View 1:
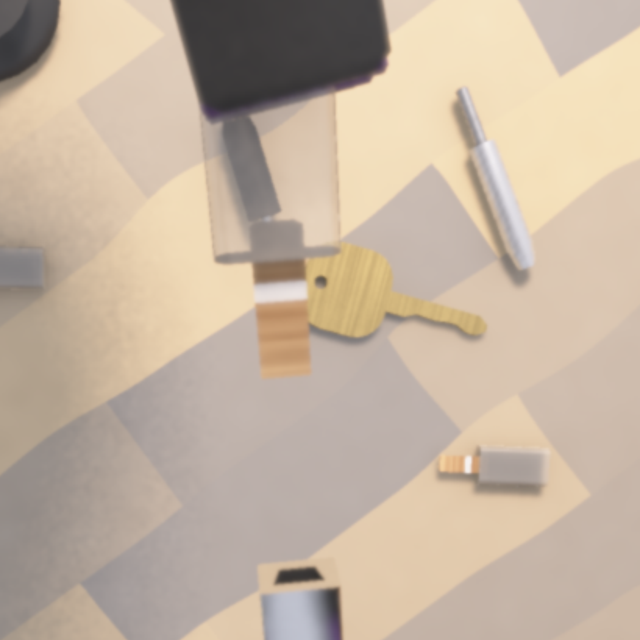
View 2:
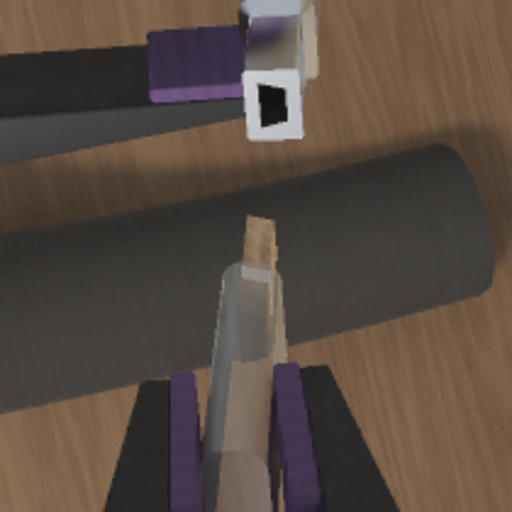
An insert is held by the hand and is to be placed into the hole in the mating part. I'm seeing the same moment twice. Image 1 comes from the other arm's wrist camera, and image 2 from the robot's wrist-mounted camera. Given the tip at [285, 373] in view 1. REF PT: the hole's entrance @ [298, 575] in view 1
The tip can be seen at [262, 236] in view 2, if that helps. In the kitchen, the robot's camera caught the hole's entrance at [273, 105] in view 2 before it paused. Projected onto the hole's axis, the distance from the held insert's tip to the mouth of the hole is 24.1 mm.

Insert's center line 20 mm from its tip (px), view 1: [271, 169]
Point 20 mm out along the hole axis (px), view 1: [286, 410]
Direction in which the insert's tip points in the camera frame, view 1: [0.06, 0.91, 0.41]
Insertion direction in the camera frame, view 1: [0.06, 0.91, 0.40]
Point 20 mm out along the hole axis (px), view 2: [264, 209]
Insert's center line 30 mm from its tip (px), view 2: [241, 470]
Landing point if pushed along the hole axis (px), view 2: [273, 106]
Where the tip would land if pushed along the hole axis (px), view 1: [299, 575]
